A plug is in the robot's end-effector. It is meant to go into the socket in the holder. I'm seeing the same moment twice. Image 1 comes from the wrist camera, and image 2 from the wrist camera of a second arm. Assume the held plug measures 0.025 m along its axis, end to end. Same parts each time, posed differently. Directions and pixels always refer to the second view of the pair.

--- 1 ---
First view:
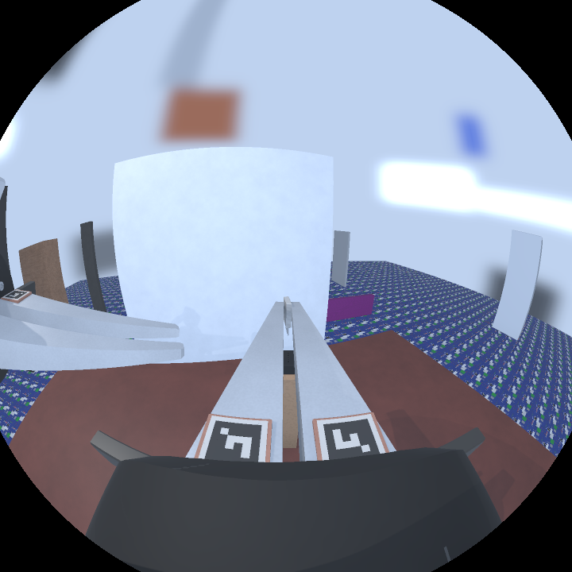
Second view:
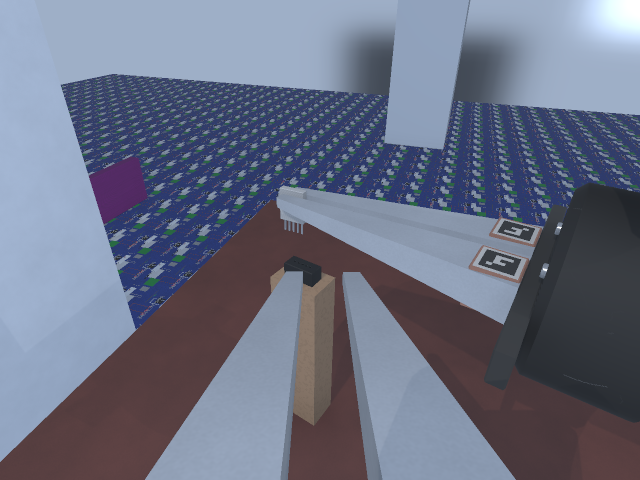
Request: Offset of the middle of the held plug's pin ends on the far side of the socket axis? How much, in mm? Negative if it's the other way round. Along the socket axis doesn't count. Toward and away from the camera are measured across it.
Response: 1.7

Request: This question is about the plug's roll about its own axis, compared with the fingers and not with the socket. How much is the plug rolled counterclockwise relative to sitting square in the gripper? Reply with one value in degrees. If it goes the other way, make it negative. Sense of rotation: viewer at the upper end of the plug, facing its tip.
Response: 8

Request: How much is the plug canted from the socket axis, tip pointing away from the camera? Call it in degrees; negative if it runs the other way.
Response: 0

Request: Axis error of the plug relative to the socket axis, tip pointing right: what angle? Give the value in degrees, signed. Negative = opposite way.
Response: 0

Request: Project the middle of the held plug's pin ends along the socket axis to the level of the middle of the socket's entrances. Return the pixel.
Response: (294, 262)

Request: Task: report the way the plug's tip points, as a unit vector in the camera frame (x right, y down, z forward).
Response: [-0.01, 0.86, 0.51]

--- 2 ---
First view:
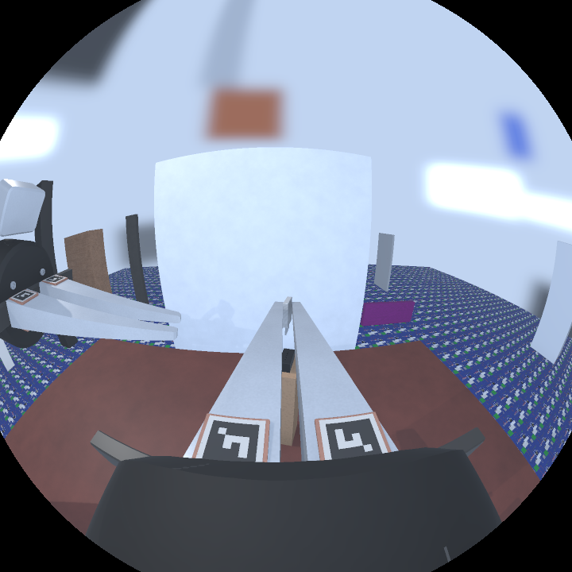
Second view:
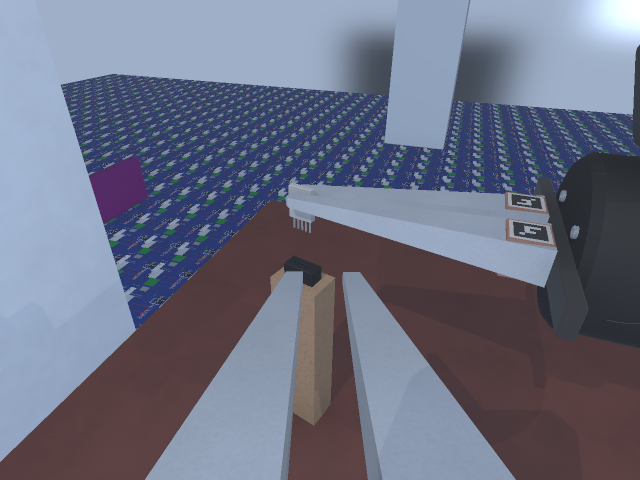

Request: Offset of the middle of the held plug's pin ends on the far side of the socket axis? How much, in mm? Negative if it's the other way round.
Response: 0.0

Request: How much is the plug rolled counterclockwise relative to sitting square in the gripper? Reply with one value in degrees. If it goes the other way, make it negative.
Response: -13

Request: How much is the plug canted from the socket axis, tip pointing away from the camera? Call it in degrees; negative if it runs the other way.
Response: 0

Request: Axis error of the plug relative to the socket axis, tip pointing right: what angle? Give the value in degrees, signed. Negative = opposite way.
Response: 0

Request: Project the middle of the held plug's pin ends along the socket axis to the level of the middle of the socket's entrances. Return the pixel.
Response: (302, 264)

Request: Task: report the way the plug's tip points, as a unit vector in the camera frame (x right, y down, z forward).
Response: [0.00, 0.86, 0.51]

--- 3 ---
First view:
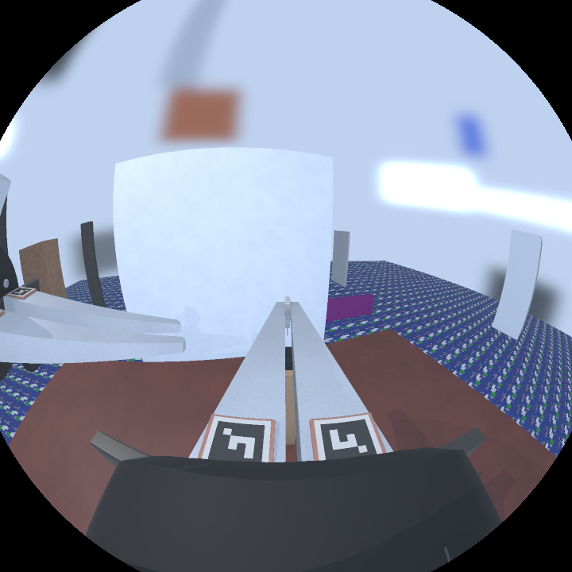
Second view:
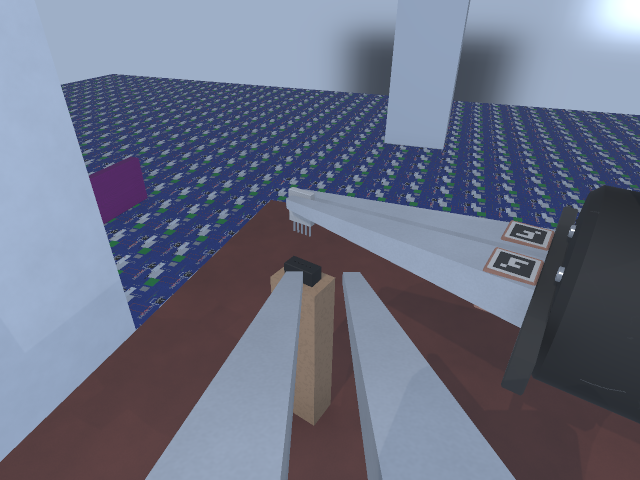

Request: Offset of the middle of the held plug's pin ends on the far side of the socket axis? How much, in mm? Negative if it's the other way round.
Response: 0.0

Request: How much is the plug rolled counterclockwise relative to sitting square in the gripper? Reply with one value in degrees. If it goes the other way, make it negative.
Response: 0

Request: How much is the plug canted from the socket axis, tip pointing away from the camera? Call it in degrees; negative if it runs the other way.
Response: 0

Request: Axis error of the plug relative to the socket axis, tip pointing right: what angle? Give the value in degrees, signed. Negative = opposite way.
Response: 0

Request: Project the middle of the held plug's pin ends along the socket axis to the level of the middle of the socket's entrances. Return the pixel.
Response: (302, 264)

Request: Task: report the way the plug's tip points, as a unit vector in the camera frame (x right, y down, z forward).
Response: [-0.01, 0.86, 0.52]

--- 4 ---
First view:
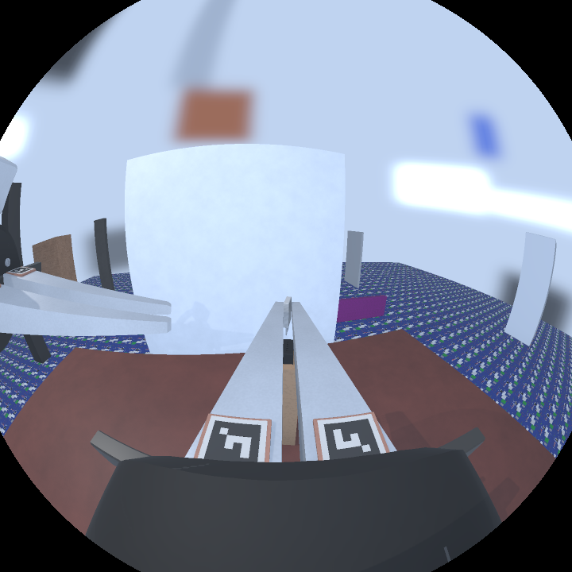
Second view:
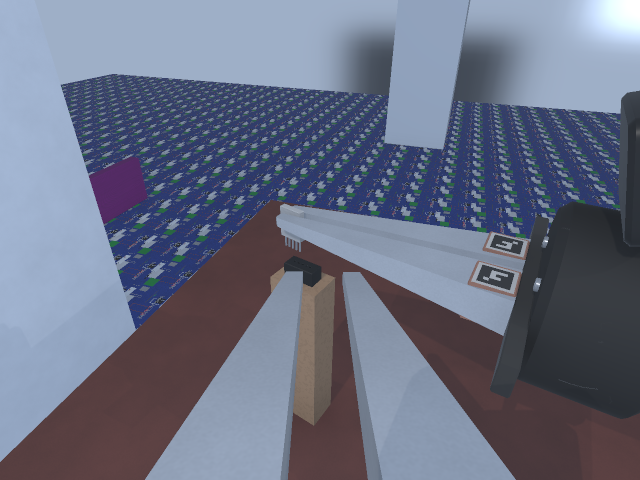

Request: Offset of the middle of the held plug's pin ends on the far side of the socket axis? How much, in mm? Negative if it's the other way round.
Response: 3.1

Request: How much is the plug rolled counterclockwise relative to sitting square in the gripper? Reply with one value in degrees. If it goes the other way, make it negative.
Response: -9

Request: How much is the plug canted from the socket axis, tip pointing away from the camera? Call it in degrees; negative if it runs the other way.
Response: 0

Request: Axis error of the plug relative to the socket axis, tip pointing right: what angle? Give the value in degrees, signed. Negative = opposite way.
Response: 0

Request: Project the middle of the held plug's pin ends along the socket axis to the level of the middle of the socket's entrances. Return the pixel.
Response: (293, 261)

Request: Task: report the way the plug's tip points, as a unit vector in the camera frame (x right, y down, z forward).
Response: [-0.01, 0.86, 0.52]

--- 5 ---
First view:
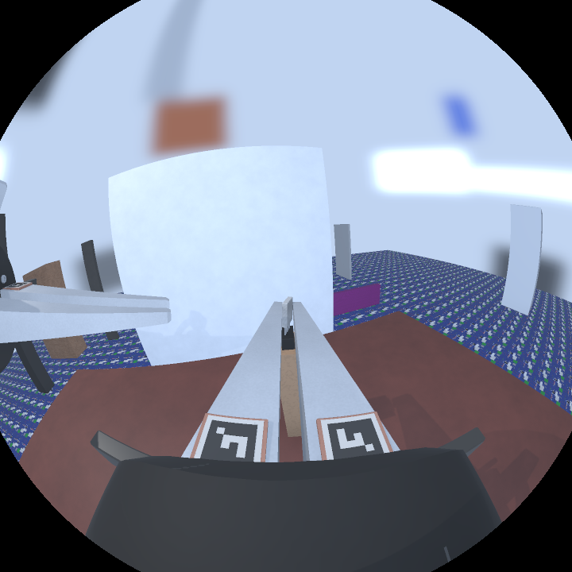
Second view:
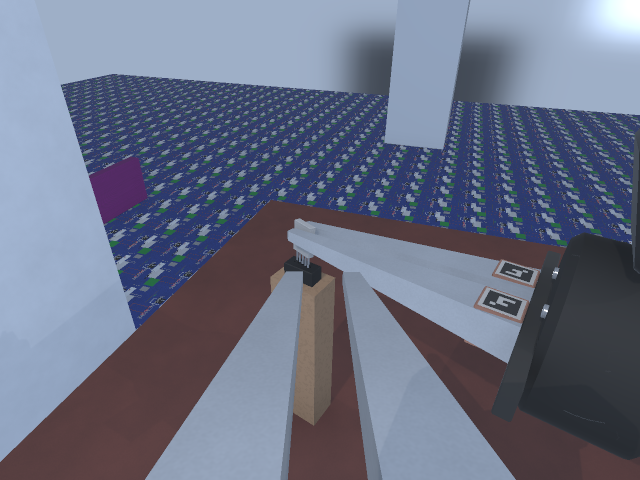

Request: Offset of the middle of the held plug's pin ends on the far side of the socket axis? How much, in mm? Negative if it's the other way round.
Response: 0.0

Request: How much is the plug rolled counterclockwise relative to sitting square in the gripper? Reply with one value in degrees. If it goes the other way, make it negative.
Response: -17

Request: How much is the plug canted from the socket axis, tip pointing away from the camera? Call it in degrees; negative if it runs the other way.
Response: -5

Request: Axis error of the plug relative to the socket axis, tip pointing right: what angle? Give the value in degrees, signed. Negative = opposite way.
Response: -4

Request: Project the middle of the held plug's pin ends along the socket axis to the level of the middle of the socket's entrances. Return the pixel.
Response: (302, 264)

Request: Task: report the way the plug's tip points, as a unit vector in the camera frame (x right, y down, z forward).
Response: [-0.07, 0.89, 0.44]

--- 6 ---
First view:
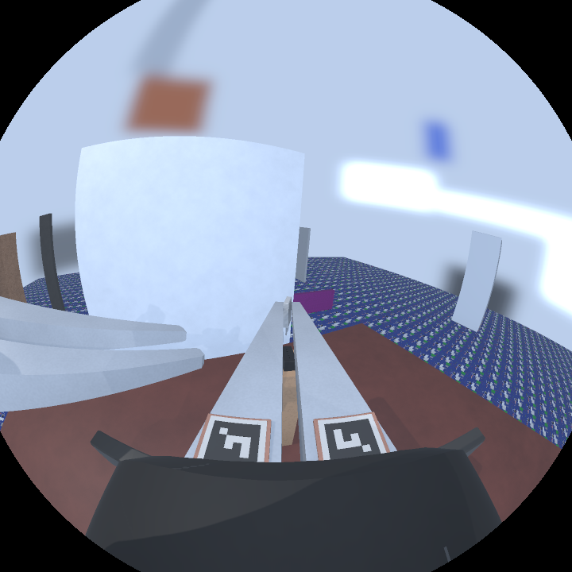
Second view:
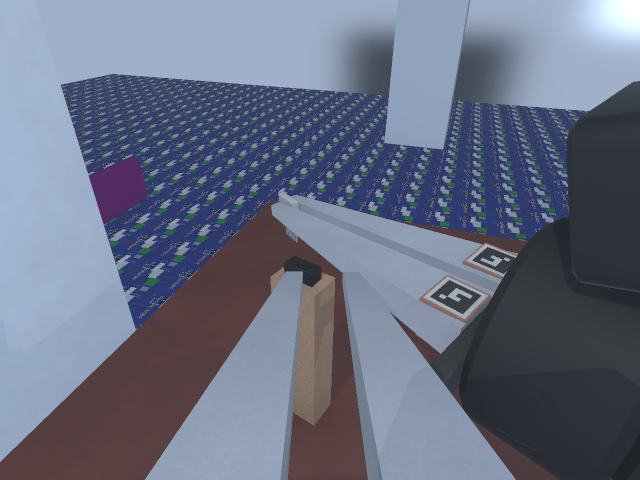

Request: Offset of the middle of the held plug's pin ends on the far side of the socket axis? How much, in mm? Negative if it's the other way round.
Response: 3.8

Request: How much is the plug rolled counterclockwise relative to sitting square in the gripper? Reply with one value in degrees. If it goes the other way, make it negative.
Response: -10

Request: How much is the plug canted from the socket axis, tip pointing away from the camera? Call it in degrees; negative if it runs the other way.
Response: 2

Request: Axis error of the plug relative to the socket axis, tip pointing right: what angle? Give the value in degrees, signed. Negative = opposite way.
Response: 3

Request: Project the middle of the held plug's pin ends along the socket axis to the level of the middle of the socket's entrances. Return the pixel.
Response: (292, 260)

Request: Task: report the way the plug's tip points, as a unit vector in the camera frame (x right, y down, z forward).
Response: [0.04, 0.84, 0.54]
